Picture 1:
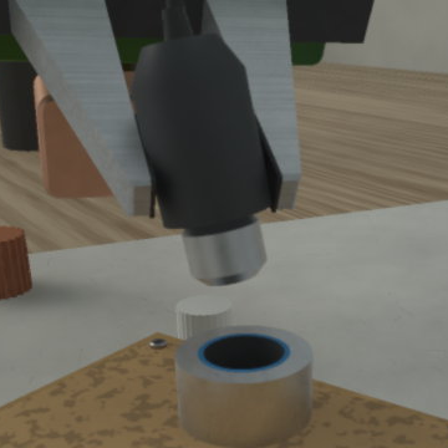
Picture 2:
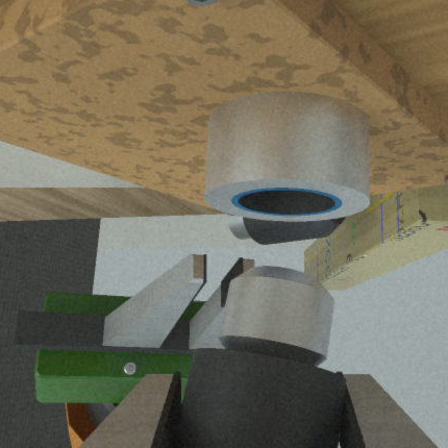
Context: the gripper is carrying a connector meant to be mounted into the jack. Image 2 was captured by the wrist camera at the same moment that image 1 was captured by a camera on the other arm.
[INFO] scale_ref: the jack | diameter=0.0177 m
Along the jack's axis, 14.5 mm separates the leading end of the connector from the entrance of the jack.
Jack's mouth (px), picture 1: (244, 351)
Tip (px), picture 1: (231, 277)
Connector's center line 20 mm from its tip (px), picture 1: (211, 186)
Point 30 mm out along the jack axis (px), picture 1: (240, 216)
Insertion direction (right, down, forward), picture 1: [0.00, 0.92, 0.40]
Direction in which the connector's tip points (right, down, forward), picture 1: [0.18, 0.93, 0.32]
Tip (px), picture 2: (284, 277)
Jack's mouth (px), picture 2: (286, 203)
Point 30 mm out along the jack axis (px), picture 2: (282, 376)
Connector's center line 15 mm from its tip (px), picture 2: (268, 372)
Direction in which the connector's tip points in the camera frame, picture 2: [0.18, -0.90, 0.39]
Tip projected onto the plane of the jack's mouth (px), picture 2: (286, 191)
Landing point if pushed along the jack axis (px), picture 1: (233, 338)
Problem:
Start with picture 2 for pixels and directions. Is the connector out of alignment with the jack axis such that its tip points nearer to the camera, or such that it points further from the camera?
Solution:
Further
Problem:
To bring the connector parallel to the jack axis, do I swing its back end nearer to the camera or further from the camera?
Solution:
Further
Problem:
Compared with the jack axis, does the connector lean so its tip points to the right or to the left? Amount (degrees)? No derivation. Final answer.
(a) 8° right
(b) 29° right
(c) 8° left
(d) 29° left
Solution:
a
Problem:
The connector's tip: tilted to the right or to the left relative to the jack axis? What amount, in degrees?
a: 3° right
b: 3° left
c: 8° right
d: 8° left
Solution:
c
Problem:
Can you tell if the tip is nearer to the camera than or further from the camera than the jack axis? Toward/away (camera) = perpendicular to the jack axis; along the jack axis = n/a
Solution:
Nearer
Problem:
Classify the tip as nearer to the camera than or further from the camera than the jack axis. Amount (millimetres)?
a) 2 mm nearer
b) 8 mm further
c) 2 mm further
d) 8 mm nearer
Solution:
d
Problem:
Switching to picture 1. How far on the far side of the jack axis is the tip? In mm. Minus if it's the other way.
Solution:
7
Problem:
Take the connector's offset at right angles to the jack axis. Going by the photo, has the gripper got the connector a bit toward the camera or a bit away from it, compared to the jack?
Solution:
A bit away from the camera, 7 mm.
